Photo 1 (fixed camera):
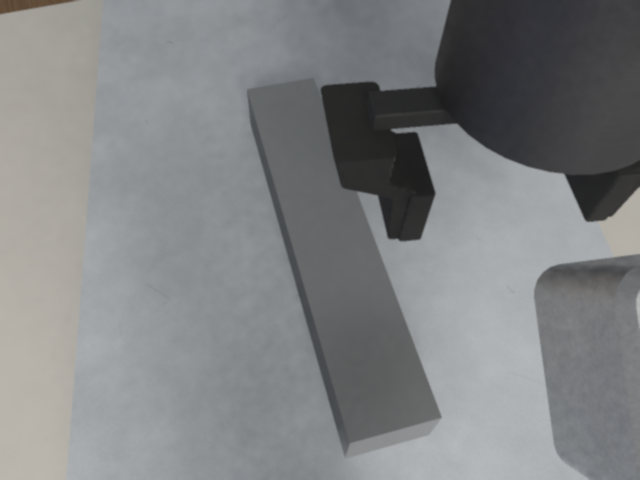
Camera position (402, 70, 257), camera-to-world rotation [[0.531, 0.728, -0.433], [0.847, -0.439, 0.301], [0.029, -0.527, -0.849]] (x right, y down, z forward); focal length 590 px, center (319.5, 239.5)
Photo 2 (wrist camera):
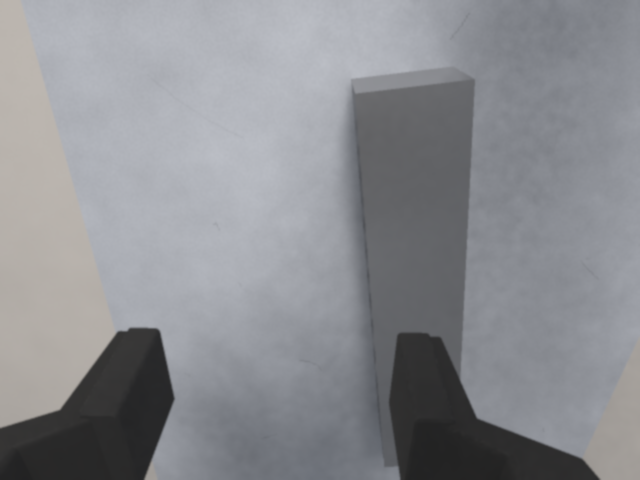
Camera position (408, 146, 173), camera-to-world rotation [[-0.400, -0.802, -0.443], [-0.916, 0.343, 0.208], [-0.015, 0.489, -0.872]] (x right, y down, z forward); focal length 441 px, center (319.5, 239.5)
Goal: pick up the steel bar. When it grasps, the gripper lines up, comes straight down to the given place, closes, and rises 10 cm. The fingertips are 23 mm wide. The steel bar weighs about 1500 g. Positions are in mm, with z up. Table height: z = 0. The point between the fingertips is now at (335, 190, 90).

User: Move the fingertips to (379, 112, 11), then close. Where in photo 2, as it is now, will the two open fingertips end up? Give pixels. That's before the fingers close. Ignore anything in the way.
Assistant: (365, 34) and (540, 37)

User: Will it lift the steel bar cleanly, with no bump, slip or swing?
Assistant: No

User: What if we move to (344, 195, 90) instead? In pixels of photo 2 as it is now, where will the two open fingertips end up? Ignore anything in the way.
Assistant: (131, 347) and (361, 351)

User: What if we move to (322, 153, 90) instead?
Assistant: (318, 357) and (547, 361)
